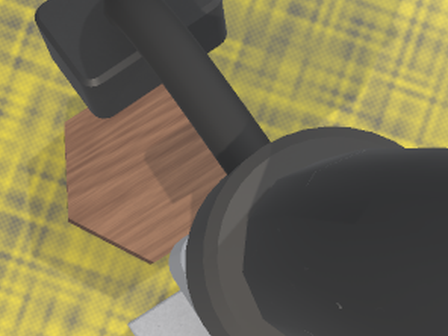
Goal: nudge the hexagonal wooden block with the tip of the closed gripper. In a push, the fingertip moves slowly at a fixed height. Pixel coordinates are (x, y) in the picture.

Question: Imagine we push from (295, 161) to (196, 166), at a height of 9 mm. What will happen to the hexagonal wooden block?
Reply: It slides along with almost no turn.
